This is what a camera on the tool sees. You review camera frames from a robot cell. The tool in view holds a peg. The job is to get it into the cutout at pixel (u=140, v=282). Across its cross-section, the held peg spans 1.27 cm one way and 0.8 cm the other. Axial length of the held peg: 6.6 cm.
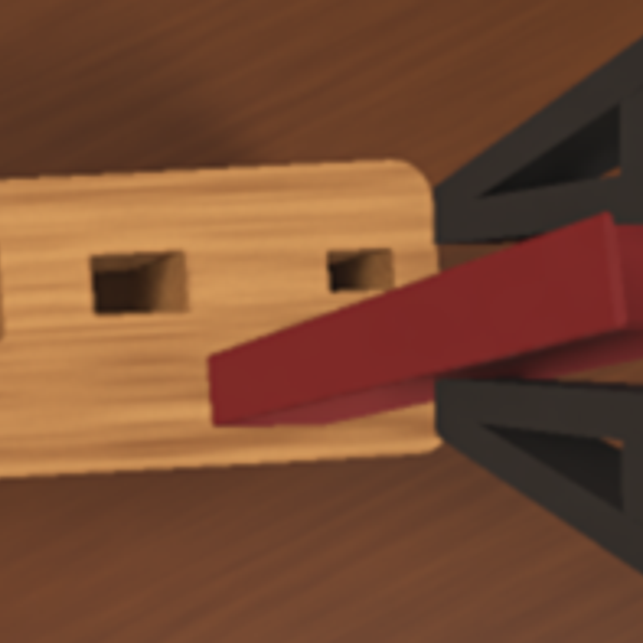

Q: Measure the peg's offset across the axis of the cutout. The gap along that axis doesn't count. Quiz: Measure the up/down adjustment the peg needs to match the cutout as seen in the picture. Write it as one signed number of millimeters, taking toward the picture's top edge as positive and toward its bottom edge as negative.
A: +16.0 mm
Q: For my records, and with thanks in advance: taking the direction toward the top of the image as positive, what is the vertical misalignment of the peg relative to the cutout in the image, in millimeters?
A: -16.0 mm
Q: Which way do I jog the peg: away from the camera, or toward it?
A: away
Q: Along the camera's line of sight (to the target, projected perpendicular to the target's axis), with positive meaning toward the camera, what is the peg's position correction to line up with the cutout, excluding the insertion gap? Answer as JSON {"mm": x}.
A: {"mm": -3.9}
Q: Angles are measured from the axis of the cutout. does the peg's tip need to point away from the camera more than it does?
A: yes
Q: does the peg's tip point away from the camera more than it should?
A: no
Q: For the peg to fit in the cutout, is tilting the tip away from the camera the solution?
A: Yes
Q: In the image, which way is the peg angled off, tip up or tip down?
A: Tip down
